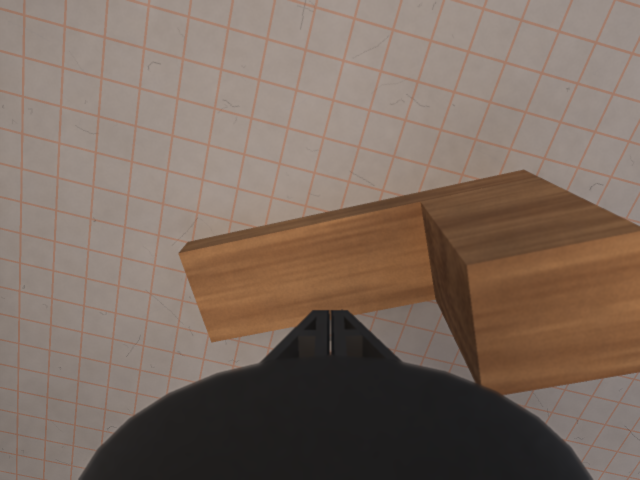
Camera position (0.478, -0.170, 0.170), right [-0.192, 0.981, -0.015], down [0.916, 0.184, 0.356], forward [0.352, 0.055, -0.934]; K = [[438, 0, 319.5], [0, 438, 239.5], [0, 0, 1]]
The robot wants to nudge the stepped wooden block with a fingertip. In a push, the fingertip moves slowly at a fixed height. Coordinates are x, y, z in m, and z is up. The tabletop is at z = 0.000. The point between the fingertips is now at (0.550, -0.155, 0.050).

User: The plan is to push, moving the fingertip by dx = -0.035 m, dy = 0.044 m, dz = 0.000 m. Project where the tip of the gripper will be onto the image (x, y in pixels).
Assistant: (501, 249)

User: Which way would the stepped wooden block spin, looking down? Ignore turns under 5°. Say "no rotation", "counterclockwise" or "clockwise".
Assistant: clockwise

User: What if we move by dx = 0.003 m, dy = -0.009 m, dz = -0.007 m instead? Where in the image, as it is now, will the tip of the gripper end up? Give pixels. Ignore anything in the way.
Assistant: (300, 315)

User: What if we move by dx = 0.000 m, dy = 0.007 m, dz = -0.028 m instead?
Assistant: (347, 287)
